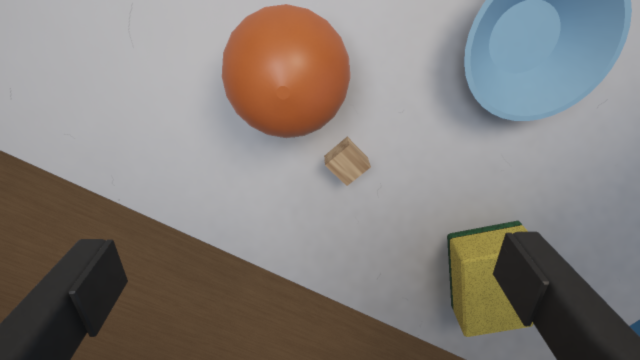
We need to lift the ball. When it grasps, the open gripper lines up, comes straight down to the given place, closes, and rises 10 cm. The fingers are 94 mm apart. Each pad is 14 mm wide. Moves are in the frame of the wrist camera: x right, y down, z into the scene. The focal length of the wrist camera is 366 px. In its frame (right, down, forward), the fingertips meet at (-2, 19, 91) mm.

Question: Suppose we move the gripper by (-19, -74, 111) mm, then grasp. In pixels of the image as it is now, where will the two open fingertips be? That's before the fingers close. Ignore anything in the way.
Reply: (196, 82) and (367, 81)

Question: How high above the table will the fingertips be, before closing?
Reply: 45 mm

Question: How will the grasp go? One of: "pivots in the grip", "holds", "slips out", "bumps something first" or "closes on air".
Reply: holds

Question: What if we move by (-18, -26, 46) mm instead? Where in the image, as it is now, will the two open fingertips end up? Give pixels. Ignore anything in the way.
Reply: (140, 163) and (392, 160)

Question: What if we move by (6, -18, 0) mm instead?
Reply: (147, 188) and (523, 183)

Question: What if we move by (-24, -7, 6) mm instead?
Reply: (40, 227) and (396, 221)

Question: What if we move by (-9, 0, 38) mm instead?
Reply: (154, 235) and (420, 230)

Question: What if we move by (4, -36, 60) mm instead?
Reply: (209, 141) and (436, 138)

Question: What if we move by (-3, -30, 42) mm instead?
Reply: (177, 151) and (435, 148)

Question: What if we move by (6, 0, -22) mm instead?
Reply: (92, 285) and (585, 275)
